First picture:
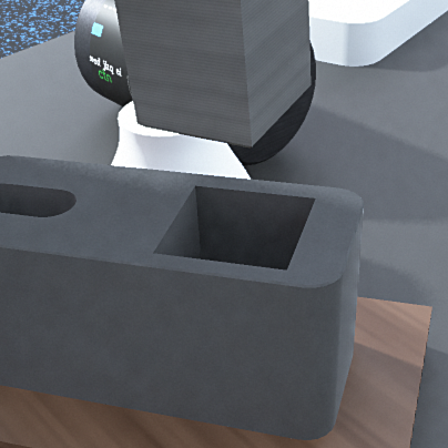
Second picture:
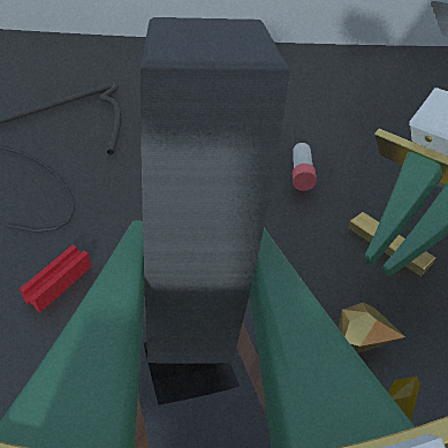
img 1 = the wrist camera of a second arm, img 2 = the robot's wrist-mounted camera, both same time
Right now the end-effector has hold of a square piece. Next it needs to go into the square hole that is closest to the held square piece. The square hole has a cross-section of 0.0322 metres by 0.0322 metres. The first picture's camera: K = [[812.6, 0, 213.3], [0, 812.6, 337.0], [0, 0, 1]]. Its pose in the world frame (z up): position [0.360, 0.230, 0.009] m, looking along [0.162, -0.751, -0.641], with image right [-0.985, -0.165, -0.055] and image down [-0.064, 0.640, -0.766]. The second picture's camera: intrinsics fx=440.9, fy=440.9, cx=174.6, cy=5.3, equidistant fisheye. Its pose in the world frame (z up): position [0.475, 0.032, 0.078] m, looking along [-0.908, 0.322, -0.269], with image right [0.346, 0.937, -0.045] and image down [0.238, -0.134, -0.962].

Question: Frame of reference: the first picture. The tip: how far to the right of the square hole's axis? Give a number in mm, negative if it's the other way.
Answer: -1.5
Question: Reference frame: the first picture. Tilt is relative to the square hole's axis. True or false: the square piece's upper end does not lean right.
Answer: true
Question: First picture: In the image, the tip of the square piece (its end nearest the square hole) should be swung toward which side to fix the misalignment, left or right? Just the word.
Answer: left
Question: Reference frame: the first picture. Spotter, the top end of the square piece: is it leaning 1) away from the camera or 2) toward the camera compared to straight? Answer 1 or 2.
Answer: 2
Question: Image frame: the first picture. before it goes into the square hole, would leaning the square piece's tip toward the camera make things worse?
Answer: no
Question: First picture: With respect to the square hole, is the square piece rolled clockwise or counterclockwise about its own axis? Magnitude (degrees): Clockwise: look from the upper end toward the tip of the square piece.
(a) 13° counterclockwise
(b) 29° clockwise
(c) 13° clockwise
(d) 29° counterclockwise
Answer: c
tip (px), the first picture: [225, 109]
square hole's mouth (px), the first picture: [237, 224]
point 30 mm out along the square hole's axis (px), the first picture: [232, 108]
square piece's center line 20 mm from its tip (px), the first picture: [216, 19]
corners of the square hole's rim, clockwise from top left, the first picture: [195, 185], [315, 198], [286, 270], [153, 253]
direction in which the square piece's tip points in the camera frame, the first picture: [0.10, 0.73, 0.68]
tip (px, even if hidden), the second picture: [189, 332]
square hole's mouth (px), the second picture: [189, 365]
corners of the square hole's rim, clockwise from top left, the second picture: [143, 342], [216, 327], [240, 386], [158, 405]
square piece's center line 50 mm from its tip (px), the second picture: [197, 245]
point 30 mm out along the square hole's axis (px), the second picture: [187, 329]
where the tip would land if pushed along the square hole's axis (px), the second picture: [191, 367]
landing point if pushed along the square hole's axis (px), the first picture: [231, 224]
